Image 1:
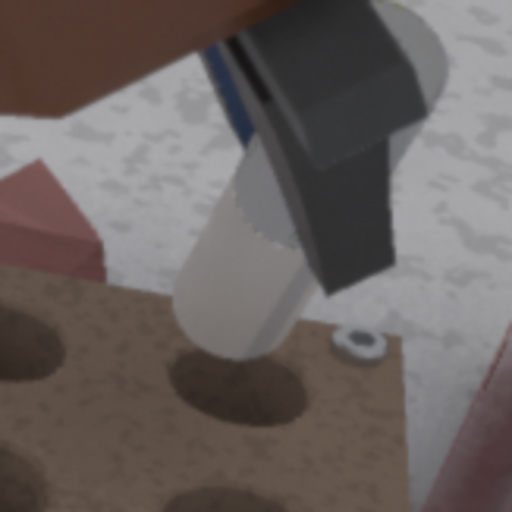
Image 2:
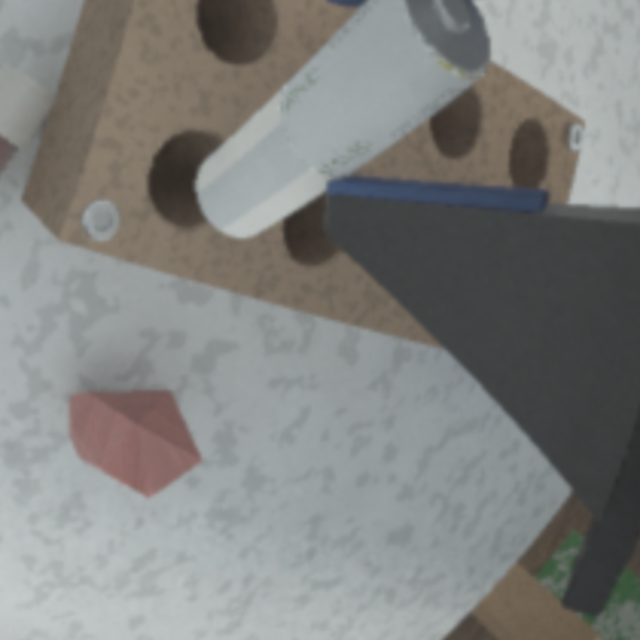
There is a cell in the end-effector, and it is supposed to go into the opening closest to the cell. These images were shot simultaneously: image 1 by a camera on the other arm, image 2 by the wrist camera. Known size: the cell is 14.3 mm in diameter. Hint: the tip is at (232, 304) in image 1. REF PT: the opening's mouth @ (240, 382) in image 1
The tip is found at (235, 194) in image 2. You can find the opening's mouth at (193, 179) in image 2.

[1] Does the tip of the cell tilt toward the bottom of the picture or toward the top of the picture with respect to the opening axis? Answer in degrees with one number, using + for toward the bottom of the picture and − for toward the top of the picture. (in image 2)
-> +28
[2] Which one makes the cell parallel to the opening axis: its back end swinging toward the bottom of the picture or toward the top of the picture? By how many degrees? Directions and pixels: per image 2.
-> down, 28°
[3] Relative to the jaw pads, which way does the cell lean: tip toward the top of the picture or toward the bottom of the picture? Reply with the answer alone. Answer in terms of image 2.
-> down
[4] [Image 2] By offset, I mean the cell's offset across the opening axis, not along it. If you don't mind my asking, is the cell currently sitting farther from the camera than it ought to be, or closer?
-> farther
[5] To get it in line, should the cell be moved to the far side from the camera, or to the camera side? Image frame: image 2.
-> To the camera side, 3.4 mm.
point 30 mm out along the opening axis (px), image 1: (309, 156)
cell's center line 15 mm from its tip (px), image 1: (271, 239)
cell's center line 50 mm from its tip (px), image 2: (447, 13)
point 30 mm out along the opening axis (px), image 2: (280, 207)
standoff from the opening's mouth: 10.0 mm
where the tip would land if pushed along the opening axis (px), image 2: (209, 185)
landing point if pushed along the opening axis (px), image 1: (211, 376)
